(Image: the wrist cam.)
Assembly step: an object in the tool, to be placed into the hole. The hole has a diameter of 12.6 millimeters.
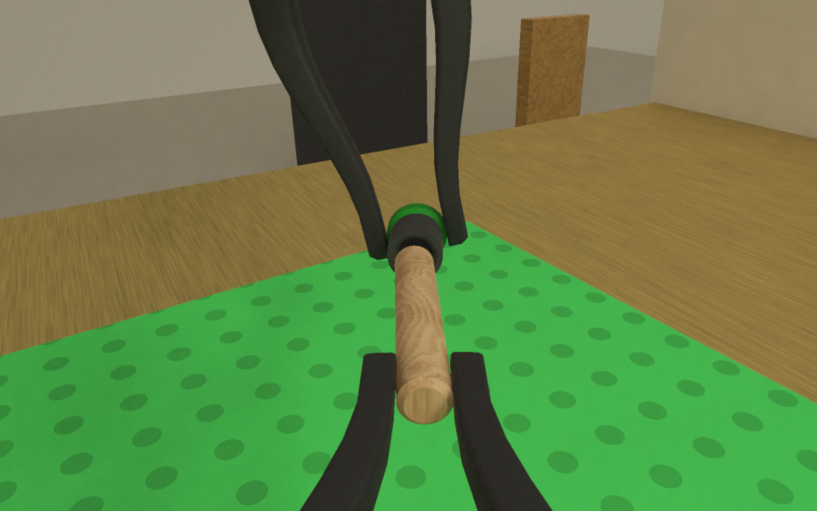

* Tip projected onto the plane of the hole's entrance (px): [415, 247]
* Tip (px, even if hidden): [413, 261]
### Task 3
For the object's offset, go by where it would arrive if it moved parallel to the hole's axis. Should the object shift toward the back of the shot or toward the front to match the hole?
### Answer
Toward the back
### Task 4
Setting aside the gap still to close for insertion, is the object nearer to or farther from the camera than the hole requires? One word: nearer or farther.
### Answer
nearer
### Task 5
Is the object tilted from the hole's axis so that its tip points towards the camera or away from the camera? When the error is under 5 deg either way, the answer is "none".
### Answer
none
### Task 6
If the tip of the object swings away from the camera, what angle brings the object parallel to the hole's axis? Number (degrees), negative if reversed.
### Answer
-1.1
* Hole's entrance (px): [415, 256]
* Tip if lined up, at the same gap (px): [413, 270]
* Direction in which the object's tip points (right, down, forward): [-0.02, -0.40, 0.91]
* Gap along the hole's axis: 11.2 mm
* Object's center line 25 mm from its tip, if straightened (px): [410, 299]
